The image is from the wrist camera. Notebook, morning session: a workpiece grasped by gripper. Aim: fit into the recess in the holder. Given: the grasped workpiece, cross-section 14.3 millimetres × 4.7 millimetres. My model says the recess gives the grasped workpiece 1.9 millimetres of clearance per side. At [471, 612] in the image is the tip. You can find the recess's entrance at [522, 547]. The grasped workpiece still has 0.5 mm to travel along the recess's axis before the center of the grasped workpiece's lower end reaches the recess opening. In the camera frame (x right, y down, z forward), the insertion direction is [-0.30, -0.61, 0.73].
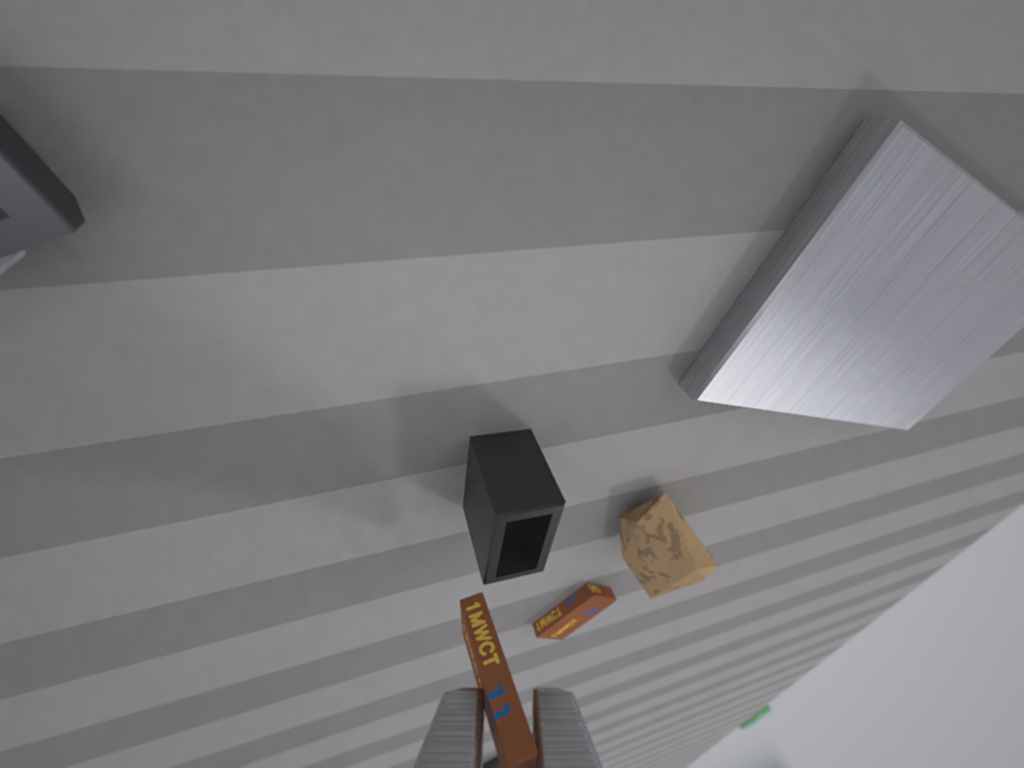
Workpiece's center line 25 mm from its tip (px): [517, 757]
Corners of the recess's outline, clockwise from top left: [506, 522], [553, 513], [536, 568], [495, 578]
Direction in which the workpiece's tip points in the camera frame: [-0.37, -0.57, 0.73]
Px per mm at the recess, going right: 5.4
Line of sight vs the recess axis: 62.1°
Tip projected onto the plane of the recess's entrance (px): [471, 610]
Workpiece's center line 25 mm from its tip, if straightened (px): [506, 763]
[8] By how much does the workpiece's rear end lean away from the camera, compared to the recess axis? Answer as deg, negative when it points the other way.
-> -1.4
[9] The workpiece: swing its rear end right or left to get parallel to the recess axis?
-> Left
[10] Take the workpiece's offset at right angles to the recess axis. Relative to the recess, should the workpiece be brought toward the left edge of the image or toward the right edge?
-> It should be brought toward the right edge.
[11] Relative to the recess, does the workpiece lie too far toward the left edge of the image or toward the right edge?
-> It lies too far toward the left edge.
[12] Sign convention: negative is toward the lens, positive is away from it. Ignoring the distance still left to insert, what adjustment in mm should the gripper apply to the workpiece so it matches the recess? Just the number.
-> -17.5
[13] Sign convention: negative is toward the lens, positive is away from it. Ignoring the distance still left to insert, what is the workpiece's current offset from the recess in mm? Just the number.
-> 17.5
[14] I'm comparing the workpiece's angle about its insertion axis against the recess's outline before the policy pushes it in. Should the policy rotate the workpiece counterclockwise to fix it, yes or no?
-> No.
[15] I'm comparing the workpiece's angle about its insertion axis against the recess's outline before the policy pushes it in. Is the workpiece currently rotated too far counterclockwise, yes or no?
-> Yes.
